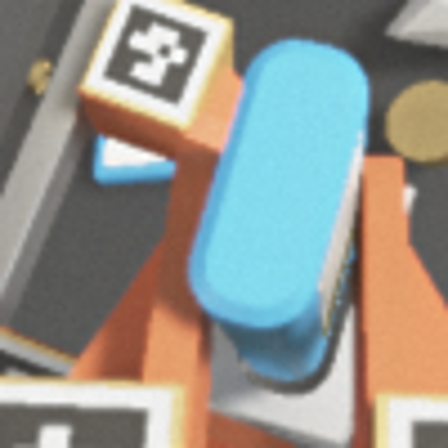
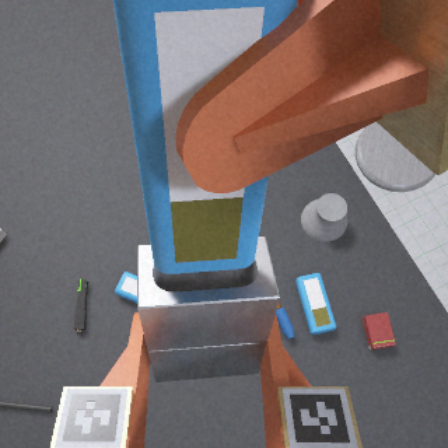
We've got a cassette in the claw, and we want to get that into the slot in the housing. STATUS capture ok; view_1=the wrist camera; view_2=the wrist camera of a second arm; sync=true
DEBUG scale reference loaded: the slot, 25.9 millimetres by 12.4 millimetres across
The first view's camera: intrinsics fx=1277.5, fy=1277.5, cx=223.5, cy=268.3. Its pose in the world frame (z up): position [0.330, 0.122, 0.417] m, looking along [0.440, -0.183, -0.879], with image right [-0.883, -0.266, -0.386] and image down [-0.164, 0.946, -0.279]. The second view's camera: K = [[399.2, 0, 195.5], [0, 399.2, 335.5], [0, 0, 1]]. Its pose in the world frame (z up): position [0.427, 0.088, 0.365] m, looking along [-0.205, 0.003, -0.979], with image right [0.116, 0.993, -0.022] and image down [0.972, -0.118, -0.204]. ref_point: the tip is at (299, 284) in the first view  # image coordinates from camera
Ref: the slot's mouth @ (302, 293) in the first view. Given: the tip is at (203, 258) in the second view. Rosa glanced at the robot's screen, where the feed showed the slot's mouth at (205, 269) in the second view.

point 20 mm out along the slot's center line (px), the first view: (296, 266)
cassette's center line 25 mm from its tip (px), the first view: (292, 247)
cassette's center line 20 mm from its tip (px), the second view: (204, 188)
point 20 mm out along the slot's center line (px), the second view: (205, 205)
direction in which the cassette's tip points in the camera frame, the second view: [0.01, 0.51, 0.86]
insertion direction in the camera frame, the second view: [0.01, 0.51, 0.86]
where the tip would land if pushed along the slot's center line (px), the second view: (203, 270)
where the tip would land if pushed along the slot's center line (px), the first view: (300, 290)

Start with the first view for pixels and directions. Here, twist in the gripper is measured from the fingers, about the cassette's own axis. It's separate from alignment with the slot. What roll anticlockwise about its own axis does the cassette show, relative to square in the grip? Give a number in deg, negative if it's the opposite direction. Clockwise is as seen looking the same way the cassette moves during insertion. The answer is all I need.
-13.8

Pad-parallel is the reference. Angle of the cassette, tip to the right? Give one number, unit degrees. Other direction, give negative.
2.7

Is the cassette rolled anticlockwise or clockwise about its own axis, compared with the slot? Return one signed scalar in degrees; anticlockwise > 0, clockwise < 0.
0.0
